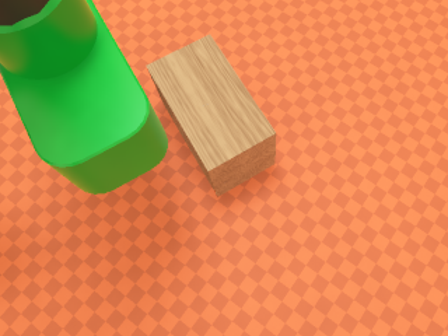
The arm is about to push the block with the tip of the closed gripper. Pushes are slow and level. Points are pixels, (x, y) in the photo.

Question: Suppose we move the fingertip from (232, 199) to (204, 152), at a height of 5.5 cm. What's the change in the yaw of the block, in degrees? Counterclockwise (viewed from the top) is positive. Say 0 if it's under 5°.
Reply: -7
